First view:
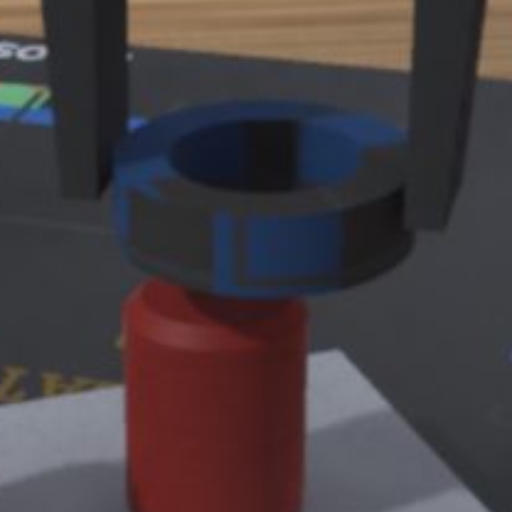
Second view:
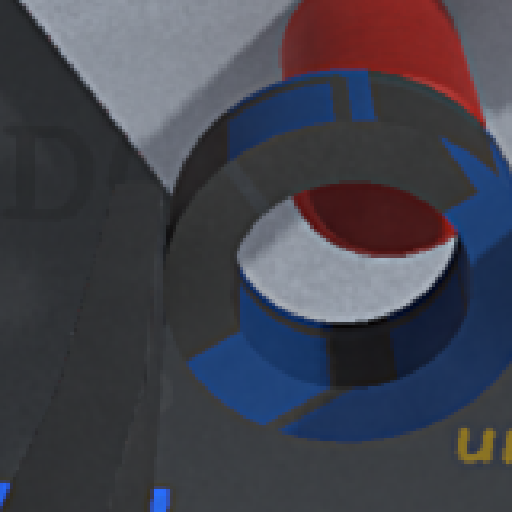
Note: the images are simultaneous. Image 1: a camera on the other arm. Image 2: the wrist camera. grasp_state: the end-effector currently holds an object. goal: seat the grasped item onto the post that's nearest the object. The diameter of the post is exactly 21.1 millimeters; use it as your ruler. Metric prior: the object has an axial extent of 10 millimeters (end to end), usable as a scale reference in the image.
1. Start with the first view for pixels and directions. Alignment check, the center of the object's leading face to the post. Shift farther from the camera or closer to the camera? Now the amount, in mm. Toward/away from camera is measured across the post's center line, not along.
farther, 1.0 mm
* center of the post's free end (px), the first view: [215, 293]
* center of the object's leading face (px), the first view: [263, 234]
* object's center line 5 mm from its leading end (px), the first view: [264, 193]
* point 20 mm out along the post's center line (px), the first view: [216, 129]
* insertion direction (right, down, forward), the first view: [0.04, 0.89, 0.46]
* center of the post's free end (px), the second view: [392, 179]
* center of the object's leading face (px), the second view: [344, 226]
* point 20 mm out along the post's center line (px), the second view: [415, 304]
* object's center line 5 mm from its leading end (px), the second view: [347, 257]
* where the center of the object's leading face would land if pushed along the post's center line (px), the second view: [338, 181]
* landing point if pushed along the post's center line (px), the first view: [262, 297]
